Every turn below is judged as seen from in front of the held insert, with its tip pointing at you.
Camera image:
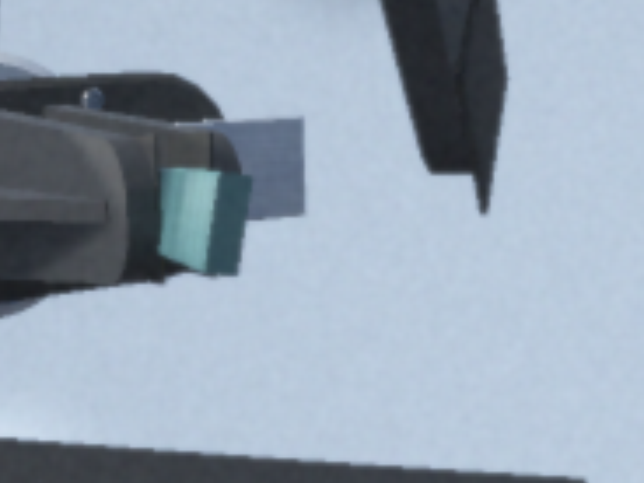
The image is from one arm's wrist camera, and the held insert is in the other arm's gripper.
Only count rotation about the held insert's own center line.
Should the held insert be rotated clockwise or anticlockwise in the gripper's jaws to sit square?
anticlockwise
